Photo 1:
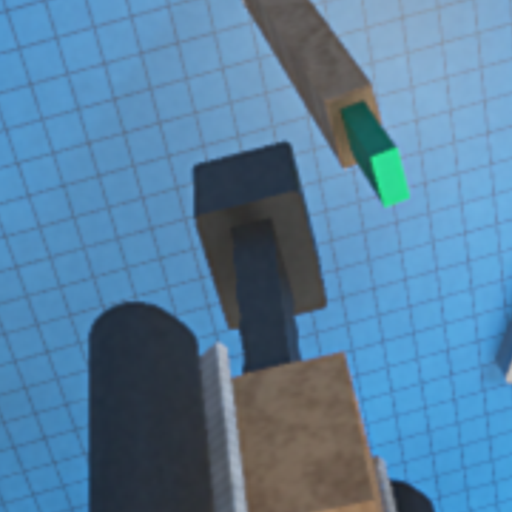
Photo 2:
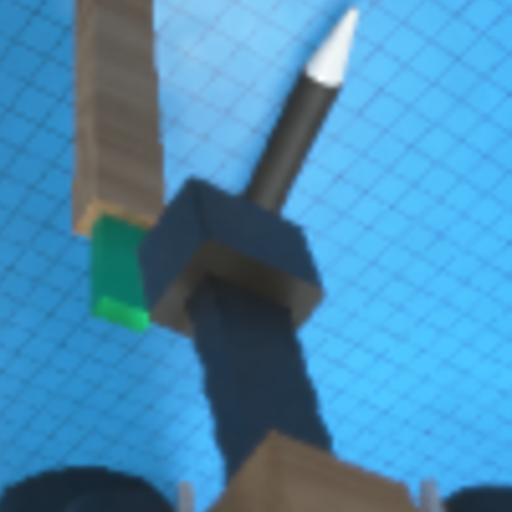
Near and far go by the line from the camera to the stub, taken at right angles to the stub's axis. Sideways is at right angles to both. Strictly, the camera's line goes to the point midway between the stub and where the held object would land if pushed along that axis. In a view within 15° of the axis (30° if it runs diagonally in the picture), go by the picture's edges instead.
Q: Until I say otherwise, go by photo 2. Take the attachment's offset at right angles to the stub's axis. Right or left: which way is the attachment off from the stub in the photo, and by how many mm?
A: Right, 16.2 mm
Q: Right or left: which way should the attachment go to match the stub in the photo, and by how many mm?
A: Left, 16.2 mm
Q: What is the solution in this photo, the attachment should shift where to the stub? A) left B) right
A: A
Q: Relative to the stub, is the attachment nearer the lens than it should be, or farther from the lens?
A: Nearer
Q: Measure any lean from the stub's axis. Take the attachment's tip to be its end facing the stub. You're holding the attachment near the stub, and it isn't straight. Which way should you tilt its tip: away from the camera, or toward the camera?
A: toward
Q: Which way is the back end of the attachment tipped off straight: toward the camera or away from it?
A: The back end is tipped toward the camera.
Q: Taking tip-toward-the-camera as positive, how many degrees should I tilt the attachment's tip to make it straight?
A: 7 degrees
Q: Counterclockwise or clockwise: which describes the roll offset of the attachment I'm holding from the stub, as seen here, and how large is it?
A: Clockwise, 3°.
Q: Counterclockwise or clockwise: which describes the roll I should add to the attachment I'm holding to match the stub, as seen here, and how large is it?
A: Counterclockwise, 3°.
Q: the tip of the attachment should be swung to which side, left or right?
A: right
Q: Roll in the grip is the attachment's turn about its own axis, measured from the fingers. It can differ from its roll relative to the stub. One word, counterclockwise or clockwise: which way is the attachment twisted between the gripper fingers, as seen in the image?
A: clockwise
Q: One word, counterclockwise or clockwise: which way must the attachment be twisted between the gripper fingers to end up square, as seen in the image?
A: counterclockwise
